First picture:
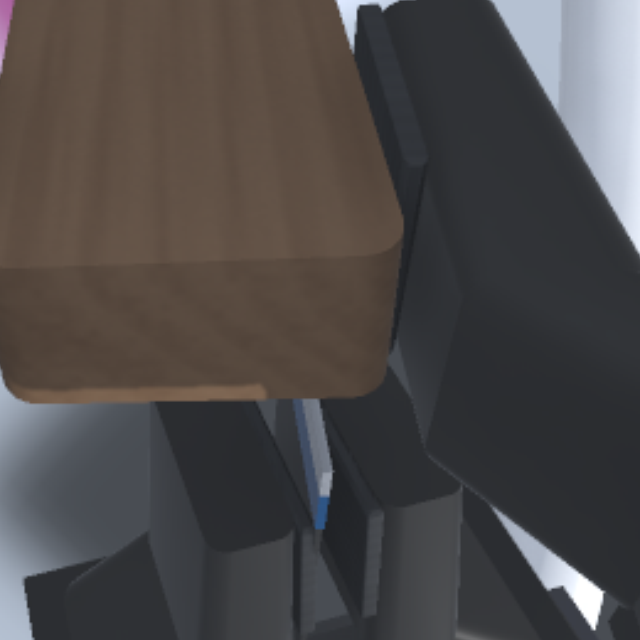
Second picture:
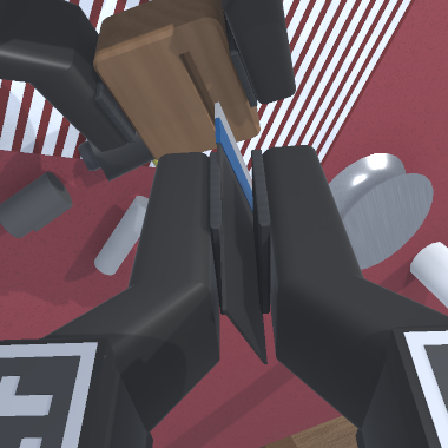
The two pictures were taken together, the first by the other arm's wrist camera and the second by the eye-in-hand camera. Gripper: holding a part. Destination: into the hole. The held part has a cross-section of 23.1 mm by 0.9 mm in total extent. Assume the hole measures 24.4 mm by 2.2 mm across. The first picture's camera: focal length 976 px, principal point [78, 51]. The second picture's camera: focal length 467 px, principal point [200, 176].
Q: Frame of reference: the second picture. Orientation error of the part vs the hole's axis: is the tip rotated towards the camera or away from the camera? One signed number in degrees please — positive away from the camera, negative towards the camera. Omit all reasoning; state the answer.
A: -1
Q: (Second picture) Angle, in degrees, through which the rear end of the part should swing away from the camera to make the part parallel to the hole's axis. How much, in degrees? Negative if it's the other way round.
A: -1
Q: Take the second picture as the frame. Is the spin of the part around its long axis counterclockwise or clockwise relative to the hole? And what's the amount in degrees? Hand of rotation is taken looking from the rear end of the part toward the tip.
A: 1° clockwise
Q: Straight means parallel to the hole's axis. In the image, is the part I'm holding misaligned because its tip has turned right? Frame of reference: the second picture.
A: Yes
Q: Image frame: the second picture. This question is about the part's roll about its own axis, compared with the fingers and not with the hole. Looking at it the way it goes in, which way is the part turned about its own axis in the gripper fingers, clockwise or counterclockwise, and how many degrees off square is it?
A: 14° counterclockwise
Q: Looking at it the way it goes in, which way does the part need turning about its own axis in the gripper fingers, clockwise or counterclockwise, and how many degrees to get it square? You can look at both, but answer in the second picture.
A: 14° clockwise
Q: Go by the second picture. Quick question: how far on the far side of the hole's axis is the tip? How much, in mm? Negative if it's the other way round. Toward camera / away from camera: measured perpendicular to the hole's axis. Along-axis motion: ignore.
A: -2.3
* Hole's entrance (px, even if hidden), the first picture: [242, 228]
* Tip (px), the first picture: [306, 362]
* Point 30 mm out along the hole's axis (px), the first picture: [244, 425]
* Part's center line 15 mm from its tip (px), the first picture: [297, 446]
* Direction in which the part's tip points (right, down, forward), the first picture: [-0.07, -0.80, -0.59]
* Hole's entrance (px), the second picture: [203, 95]
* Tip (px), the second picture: [234, 143]
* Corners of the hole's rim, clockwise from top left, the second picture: [179, 55], [188, 52], [225, 130], [216, 132]
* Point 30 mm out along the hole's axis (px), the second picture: [209, 197]
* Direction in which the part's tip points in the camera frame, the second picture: [0.00, -0.77, 0.63]
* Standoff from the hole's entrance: 18.5 mm
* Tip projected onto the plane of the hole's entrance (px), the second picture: [228, 85]
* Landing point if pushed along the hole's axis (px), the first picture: [313, 231]
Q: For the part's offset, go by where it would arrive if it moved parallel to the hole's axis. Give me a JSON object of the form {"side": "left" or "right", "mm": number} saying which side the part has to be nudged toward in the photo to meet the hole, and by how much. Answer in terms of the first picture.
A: {"side": "left", "mm": 6.2}
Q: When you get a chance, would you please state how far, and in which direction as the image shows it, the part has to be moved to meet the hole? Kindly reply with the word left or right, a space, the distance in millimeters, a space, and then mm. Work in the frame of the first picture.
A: left 6.2 mm
